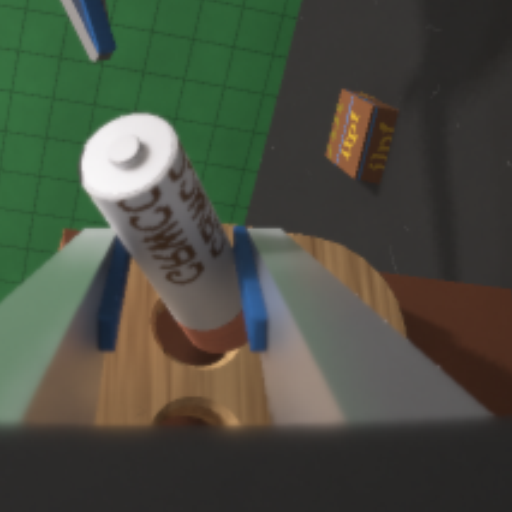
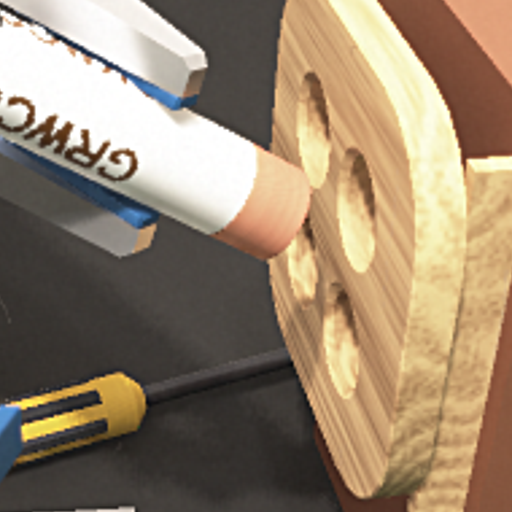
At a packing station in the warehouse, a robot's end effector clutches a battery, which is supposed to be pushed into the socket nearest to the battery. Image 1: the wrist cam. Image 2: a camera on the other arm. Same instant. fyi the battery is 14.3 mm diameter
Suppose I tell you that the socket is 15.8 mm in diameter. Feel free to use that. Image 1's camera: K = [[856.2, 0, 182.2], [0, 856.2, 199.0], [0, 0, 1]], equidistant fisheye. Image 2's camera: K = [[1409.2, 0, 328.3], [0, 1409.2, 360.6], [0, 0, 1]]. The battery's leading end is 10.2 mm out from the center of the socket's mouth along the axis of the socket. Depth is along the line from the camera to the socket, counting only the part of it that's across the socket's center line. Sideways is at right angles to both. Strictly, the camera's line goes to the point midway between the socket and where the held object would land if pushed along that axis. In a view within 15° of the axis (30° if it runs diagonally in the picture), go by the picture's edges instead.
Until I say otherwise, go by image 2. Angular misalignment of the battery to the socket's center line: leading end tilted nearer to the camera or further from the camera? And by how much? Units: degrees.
Further, 19°
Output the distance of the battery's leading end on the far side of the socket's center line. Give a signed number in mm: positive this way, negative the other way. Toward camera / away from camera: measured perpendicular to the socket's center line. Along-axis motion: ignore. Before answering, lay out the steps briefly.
Image 2: leading end at [281, 215], socket at [356, 210]
Image 1: leading end at [223, 318], socket at [197, 325]
Let g be the gap along the axis, d the offset away from image 2's camera, and s the offset downward in image 2
s ≈ -0.1 mm
In image 2 it looks 10.9 mm out along the axis: 0.96 g + 0.3 d = 10.9
In image 1 it looks 3.2 mm across the axis (right is positive): 0.88 d + 0.47 s = 3.2
Solving: g = 10.2 mm, d = 3.7 mm
Final answer: +3.7
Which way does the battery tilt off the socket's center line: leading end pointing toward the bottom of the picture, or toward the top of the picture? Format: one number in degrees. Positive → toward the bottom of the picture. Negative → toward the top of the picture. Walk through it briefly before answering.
Leading end at [281, 215]
30 mm back along its center line: [105, 127]
If it were straight, that would be at [73, 230]
The difference has a component of 98.7 px toward the top of the picture
At about 7.39 px/mm, that's 98.7 / 7.39 = 13.4 mm
Its tail end leans asin(13.4 / 30) = 27° that way, so its leading end points toward the bottom of the picture
Final answer: +27
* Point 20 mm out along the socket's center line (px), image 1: [228, 275]
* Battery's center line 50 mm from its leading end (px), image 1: [126, 153]
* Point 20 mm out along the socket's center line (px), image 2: [221, 220]
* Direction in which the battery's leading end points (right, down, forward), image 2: [0.76, 0.33, 0.55]
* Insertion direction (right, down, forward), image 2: [0.96, -0.10, 0.27]
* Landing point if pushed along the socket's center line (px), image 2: [348, 210]
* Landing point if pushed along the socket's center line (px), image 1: [207, 341]
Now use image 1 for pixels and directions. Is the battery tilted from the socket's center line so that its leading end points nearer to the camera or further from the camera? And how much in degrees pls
Further, 17°
